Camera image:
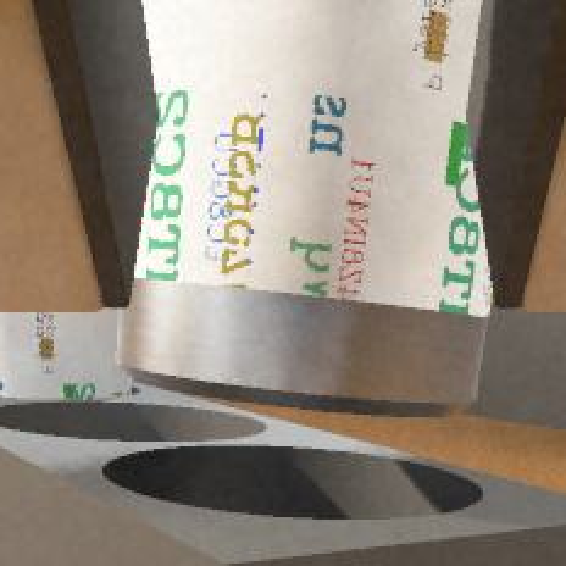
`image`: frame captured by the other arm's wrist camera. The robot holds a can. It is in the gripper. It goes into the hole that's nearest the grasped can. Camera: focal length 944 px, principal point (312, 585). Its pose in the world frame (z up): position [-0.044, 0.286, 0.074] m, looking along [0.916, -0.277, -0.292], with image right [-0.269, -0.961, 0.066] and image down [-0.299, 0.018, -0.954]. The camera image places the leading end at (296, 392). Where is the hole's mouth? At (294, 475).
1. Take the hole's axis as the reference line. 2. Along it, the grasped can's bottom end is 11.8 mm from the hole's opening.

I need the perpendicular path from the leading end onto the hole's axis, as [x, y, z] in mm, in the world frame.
[1.2, -0.8, 0.0]
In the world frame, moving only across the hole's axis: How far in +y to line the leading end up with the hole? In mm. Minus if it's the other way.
-0.8
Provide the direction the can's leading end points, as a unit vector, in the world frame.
[-0.01, 0.04, -1.00]
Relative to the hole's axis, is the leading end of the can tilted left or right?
left
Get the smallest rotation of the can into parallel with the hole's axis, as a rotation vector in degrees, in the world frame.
[-3, 0, 0]
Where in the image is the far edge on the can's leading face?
(296, 381)
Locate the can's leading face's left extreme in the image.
(133, 375)
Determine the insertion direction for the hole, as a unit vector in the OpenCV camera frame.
[-0.07, 0.95, 0.29]
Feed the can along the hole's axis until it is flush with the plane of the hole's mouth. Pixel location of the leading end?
(291, 477)
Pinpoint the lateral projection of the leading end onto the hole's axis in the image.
(299, 392)
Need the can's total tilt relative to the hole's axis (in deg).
3 degrees
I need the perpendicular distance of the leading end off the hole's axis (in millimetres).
1.4 mm
